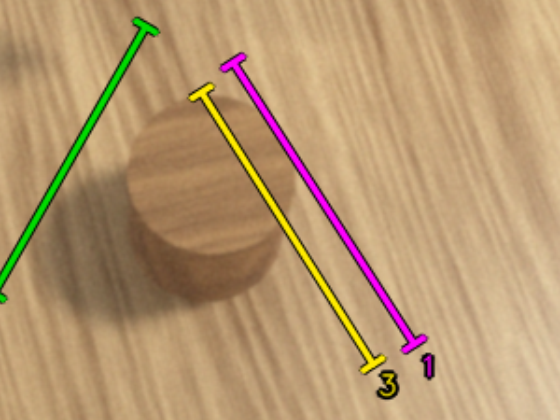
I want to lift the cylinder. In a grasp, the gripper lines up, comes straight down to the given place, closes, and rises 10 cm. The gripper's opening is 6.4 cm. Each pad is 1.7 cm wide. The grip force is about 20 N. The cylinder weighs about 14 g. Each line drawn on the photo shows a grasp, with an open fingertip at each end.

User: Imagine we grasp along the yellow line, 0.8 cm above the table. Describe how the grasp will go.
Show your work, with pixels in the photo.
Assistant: Open fingertips: (201, 92) and (373, 364)
Way in: clear.
The fingers overlap it by 2.3 cm from their tips.
Width at the pads: 2.9 cm
Once gripped, the pads press on it about 15° from head-on.
Weight: about 14 g
Center of mass: (208, 201), 1.1 cm horizontally from the middle of where it's gripped
The pads can hold that.
Answer: It's held firmly, and lifts cleanly.
